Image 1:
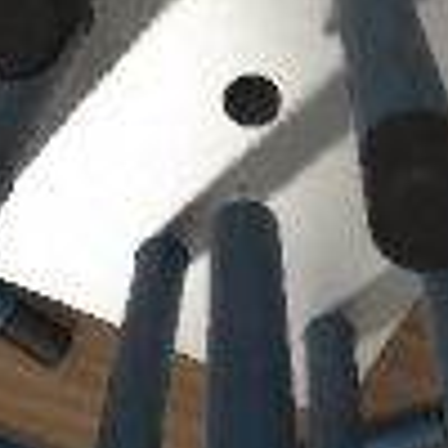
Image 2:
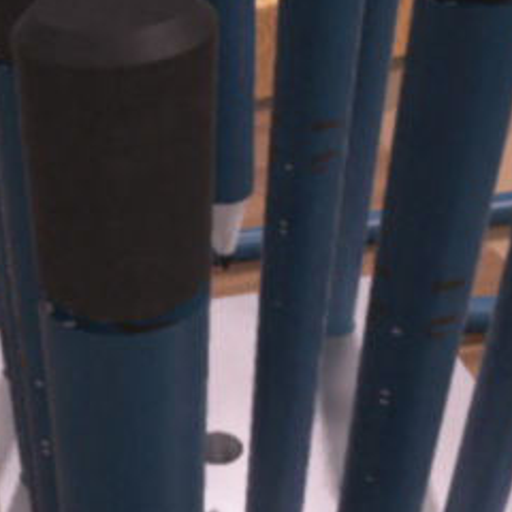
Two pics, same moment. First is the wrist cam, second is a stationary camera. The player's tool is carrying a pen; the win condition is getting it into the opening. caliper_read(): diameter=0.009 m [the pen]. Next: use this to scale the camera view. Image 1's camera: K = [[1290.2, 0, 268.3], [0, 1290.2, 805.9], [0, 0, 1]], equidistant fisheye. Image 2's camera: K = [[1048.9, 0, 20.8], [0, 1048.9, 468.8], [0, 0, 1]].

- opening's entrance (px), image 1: (251, 100)
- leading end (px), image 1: (243, 188)
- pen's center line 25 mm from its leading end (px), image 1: (245, 267)
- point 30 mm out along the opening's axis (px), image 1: (246, 163)
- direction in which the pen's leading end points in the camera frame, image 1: [-0.03, -0.77, 0.64]
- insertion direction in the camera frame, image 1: [0.01, -0.76, 0.65]
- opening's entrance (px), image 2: (217, 448)
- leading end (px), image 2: (225, 269)
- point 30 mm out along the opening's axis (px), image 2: (222, 317)
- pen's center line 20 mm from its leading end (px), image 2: (224, 157)
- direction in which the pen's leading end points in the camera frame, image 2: [0.14, 0.72, 0.68]
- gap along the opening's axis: 40 mm
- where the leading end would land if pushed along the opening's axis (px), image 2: (218, 447)
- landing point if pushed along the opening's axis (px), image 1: (249, 101)
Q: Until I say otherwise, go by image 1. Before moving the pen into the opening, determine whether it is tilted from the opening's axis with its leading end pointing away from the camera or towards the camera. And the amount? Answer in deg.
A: 1 degree towards
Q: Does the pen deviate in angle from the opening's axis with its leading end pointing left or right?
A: left
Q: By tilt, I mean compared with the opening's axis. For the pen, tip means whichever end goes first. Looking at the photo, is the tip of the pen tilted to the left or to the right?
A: To the left.
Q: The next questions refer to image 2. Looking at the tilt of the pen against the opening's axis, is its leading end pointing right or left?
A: right
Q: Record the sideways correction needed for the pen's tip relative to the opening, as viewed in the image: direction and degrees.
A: Left, 2°
